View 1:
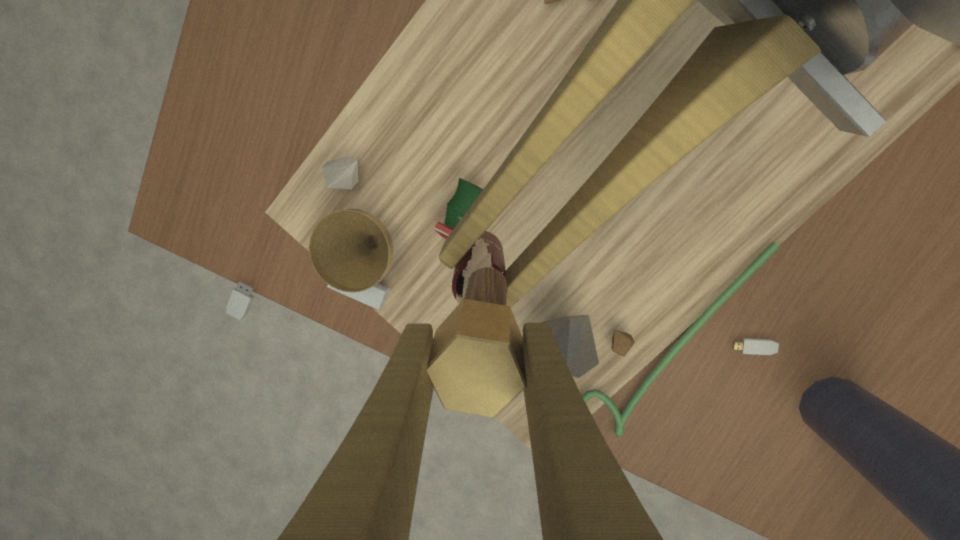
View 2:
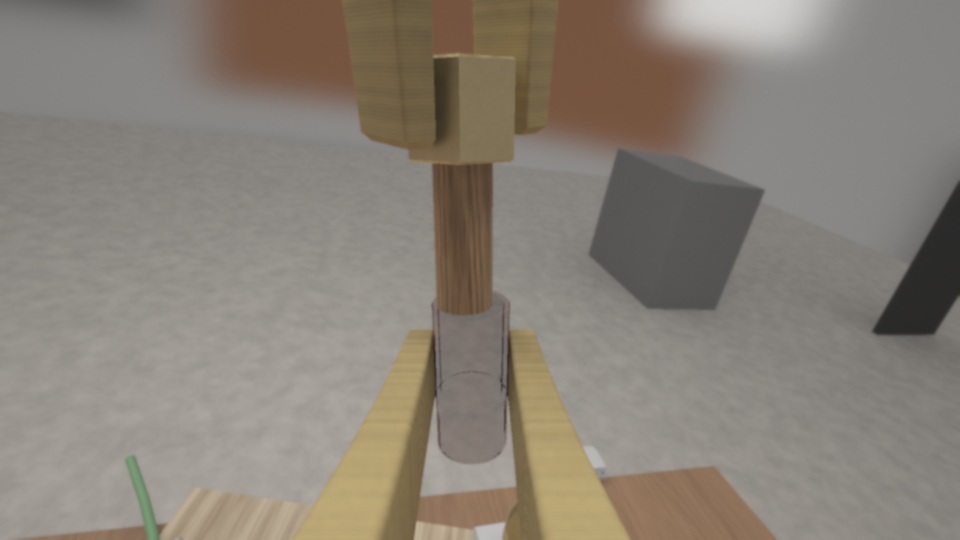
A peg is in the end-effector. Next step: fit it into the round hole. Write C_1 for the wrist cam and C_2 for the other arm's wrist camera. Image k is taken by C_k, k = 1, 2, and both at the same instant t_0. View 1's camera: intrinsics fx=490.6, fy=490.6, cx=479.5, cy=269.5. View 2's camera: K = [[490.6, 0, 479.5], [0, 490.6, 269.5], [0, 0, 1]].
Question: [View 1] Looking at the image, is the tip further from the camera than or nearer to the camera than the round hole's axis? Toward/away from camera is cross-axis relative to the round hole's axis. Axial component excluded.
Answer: Nearer
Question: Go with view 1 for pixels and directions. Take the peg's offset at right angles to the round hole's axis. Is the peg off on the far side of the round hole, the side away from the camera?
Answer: No
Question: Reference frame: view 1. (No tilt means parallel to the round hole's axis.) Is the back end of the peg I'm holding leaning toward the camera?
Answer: No.
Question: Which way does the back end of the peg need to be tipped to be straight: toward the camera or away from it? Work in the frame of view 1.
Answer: The back end needs to be tipped toward the camera.
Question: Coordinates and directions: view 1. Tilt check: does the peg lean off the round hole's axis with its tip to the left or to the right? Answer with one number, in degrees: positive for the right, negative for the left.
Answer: +3
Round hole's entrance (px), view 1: (479, 286)
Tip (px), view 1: (487, 285)
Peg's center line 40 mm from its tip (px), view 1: (478, 354)
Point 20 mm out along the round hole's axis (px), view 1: (479, 311)
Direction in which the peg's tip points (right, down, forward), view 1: [0.06, -0.38, 0.92]
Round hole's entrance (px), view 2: (470, 304)
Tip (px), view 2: (464, 304)
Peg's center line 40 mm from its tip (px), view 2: (461, 113)
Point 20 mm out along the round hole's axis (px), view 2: (470, 218)
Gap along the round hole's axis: 1 mm
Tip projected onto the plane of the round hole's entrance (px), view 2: (464, 308)
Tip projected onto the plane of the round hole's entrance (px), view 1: (487, 284)
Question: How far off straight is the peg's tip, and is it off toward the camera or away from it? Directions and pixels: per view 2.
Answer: 5°, toward the camera
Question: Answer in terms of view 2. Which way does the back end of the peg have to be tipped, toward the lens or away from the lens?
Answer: Toward the lens
